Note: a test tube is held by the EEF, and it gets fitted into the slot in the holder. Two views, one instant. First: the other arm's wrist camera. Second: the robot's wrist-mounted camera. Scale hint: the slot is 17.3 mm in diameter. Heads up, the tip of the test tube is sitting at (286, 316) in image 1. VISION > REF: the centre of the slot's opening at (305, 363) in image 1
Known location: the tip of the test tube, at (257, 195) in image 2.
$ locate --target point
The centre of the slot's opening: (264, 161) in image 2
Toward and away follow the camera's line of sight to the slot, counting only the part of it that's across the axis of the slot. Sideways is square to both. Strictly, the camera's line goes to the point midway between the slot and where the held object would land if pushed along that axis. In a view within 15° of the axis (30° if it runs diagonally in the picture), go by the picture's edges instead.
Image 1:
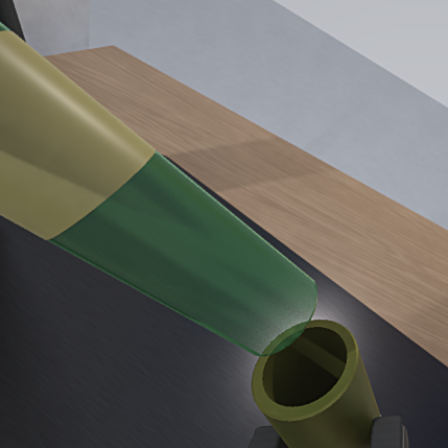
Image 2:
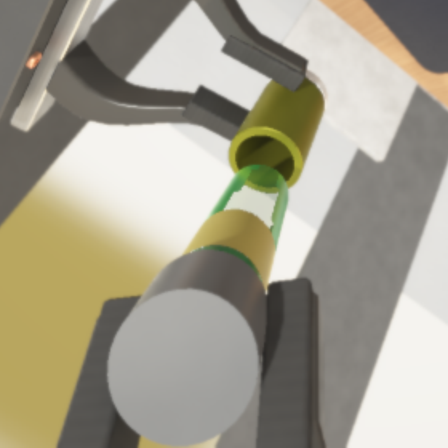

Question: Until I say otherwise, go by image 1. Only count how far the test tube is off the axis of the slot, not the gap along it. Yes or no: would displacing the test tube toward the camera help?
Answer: Yes

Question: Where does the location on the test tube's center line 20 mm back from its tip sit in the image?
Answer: (197, 255)

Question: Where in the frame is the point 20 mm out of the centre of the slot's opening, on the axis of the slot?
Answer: (274, 301)

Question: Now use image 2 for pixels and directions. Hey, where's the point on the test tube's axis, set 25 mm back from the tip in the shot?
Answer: (241, 232)

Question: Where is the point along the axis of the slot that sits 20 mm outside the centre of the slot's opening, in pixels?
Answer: (240, 211)

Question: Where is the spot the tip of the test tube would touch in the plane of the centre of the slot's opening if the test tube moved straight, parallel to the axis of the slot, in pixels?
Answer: (272, 164)

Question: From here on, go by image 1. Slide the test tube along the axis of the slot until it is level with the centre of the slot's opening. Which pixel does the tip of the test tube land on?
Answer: (305, 353)

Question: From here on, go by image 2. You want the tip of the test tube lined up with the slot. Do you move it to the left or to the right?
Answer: left
